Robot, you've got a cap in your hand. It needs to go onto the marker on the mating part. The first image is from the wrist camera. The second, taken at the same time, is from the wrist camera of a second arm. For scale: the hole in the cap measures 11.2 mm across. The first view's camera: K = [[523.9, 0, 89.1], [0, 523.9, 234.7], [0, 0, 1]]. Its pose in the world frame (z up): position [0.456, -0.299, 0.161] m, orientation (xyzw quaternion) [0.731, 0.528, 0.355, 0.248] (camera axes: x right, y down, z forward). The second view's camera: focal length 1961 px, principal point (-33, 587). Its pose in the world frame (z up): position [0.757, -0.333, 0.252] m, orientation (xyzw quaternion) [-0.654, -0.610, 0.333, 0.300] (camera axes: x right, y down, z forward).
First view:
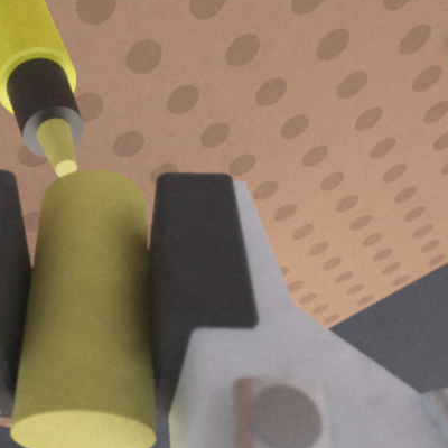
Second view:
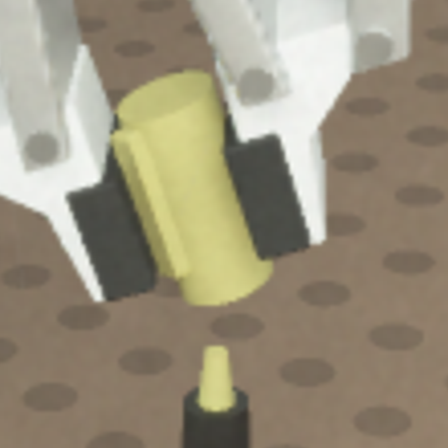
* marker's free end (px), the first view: (66, 168)
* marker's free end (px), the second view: (216, 351)

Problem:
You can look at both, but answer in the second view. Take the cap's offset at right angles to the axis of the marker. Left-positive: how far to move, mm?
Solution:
2 mm

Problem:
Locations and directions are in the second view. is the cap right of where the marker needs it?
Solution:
yes
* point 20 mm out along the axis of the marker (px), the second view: (217, 226)
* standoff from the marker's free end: 10 mm
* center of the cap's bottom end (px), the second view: (227, 281)

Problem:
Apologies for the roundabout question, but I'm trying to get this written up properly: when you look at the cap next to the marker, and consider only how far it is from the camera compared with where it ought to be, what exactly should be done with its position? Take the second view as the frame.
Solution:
Move it closer to the camera

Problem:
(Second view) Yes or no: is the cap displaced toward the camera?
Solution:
No
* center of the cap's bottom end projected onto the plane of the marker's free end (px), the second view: (227, 343)

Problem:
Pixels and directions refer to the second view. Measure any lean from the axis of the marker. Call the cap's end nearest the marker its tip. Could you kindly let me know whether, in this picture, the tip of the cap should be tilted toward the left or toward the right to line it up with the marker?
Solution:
The tip should be tilted toward the left.

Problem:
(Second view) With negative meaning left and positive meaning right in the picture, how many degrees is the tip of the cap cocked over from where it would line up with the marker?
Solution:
17.2°
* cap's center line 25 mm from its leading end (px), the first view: (85, 392)
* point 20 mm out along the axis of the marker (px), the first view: (104, 278)
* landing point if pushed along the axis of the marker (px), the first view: (75, 155)
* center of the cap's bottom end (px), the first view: (94, 205)
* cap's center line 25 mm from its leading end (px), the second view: (174, 125)
